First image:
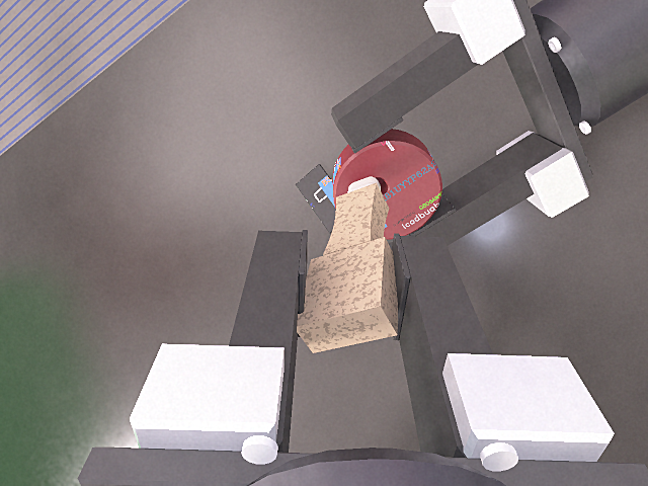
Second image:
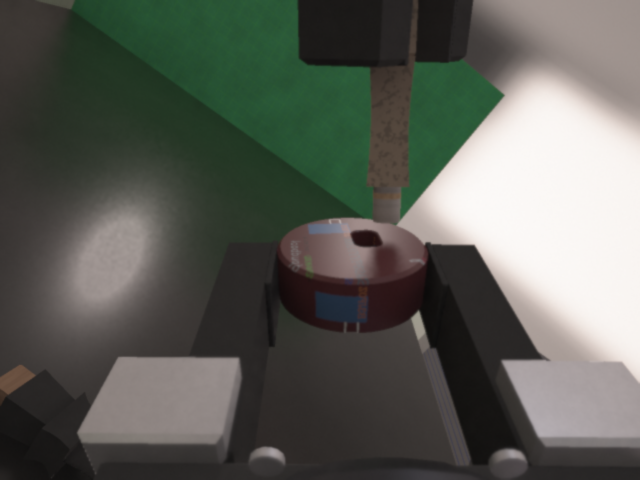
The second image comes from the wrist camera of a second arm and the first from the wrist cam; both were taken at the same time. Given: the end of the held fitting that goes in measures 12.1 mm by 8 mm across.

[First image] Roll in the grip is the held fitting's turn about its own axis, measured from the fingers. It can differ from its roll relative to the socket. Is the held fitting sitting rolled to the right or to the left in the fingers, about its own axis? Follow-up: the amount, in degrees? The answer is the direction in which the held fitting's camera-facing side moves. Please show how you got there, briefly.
Across its leading end, its midline runs from (351, 192) to (378, 182)
Square in the fingers, that would run from (350, 186) to (379, 189)
So it's rolled about 30° to the left
Answer: Left, 30 degrees
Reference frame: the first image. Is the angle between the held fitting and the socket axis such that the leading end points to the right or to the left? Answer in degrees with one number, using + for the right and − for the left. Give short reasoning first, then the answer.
Leading end at (364, 187)
50 mm back along its center line: (352, 273)
If it were straight, that would be at (377, 260)
The difference has a component of 26.8 px to the left
At about 3.38 px/mm, that's 26.8 / 3.38 = 7.9 mm
Its rear end leans asin(7.9 / 50) = 9° that way, so its leading end points to the right
Answer: 9
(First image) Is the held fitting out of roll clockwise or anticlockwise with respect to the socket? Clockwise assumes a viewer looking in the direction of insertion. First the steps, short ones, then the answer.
Across its leading end, its midline runs from (351, 192) to (378, 182)
Matched to the socket, that would run from (352, 194) to (376, 180)
So it's rolled about 12° clockwise
Answer: Clockwise
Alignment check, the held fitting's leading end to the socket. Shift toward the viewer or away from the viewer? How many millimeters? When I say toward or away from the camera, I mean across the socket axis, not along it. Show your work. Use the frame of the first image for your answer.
The first image: leading end at (364, 187), socket at (372, 191)
The second image: leading end at (385, 219), socket at (366, 238)
Let g be the gap along the axis, d the offset away from the first image's camera, and s the offset to the right in the first image
s ≈ -2.9 mm
In the first image it looks -2.0 mm out along the axis: 0.44 g + 0.9 d + 0.02 s = -2.0
In the second image it looks 5.9 mm out along the axis: 0.92 g + 0.1 d - 0.39 s = 5.9
Solving: g = 5.7 mm, d = -5.0 mm
Answer: Away, 5.0 mm
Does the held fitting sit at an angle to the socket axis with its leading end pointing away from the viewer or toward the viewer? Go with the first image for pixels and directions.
Toward
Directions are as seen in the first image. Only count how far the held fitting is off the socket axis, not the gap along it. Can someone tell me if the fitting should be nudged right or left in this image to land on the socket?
It should be nudged right.
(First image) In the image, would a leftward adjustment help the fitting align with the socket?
No
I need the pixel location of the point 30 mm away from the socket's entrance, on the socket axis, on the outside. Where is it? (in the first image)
(380, 228)
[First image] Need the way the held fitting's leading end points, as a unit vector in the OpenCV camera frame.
[0.15, -0.62, 0.77]
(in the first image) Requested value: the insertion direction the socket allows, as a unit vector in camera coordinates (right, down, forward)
[0.01, -0.54, 0.84]
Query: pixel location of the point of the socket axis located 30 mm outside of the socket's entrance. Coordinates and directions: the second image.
(370, 139)
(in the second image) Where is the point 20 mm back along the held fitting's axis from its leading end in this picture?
(388, 152)
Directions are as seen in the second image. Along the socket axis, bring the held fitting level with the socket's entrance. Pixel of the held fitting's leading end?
(384, 237)
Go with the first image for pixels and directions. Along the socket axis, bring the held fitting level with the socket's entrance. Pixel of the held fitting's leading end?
(363, 181)
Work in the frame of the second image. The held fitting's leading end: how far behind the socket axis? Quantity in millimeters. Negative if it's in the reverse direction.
1.6
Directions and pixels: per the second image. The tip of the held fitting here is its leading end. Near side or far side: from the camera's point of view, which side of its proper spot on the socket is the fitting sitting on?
Far side
